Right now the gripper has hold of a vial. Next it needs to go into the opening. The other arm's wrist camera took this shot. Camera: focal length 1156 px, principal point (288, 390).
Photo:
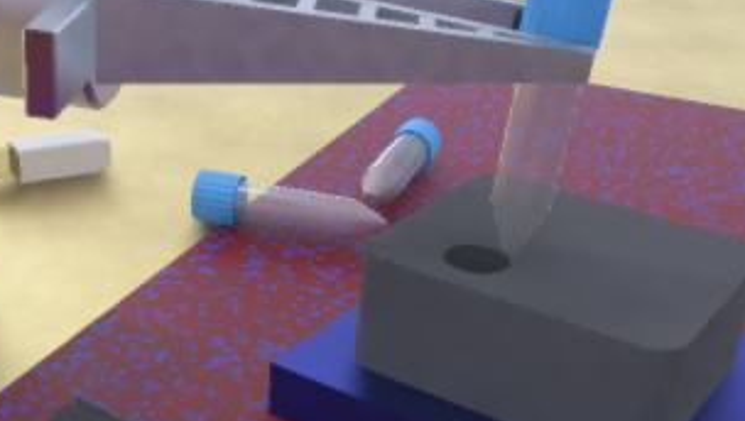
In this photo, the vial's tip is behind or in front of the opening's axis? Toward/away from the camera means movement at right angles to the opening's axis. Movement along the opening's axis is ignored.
Behind
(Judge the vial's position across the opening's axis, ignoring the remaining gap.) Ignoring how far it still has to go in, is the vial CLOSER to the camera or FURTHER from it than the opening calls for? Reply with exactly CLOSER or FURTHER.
FURTHER
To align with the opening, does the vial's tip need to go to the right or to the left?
Left
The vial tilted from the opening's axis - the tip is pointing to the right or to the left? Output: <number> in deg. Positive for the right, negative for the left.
-3
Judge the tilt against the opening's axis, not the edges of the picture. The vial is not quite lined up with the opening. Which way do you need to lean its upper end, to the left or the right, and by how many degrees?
To the left, 3°
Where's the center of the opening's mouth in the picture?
(476, 258)
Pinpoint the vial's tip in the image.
(509, 250)
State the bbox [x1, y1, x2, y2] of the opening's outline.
[443, 244, 510, 273]
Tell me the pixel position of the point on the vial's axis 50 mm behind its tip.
(557, 45)
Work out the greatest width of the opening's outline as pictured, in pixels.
68 px
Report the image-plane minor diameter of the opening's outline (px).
28 px
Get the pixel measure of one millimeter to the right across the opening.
4.2
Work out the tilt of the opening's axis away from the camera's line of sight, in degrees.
66 degrees
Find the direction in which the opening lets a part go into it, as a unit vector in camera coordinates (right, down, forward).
[-0.05, 0.85, 0.53]
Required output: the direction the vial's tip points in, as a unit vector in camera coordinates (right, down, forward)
[-0.10, 0.83, 0.55]
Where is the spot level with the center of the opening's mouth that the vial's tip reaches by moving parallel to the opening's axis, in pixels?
(509, 254)
